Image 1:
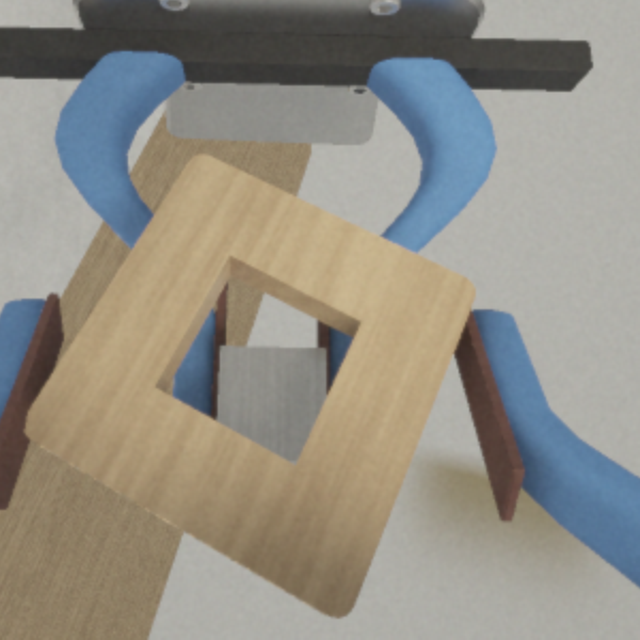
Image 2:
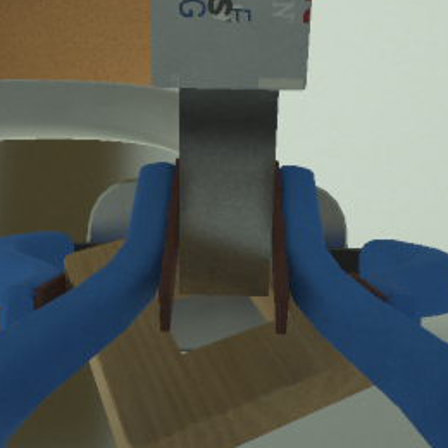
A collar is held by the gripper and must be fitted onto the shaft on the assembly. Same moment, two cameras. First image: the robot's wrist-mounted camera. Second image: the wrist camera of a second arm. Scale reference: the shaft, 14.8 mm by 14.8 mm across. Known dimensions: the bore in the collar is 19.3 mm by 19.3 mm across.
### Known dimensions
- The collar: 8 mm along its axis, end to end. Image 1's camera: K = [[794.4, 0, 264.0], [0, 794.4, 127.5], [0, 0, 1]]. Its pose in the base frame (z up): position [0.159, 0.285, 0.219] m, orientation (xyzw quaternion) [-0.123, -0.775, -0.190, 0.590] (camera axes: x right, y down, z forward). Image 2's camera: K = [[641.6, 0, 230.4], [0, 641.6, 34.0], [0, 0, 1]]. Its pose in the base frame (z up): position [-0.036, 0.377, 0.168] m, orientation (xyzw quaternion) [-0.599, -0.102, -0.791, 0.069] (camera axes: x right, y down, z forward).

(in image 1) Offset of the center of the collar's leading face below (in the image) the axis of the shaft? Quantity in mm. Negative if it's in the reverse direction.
-3.6

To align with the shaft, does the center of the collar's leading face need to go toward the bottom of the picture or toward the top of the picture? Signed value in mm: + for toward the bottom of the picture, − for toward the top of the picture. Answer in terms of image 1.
+3.6

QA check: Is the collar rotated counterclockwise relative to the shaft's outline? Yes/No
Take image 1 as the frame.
No

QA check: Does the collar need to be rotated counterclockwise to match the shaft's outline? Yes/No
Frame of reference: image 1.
Yes

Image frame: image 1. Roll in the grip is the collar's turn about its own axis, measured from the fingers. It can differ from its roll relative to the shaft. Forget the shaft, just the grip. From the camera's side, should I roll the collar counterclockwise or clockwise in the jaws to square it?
counterclockwise

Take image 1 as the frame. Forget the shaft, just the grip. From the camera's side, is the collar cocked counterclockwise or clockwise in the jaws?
clockwise

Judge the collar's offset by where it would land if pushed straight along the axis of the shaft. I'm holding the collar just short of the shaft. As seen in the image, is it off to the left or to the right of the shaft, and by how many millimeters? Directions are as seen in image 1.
To the left, 1.8 mm

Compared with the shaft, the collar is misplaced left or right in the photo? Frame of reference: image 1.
Left
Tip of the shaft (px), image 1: [272, 401]
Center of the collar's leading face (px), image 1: [259, 368]
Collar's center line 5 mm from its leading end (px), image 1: [260, 359]
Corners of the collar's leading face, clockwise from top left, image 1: [198, 174], [466, 302], [338, 624], [31, 441]
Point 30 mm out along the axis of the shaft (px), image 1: [278, 338]
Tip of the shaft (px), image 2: [224, 265]
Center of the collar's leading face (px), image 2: [213, 294]
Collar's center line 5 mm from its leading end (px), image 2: [213, 317]
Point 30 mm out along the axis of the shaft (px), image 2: [221, 394]
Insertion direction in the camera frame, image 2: [0.02, -0.95, -0.33]
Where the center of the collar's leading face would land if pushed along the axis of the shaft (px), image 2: [213, 279]
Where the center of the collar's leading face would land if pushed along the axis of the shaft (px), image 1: [259, 374]

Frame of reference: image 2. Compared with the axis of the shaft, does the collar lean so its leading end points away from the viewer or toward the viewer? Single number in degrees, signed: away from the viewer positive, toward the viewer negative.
-1
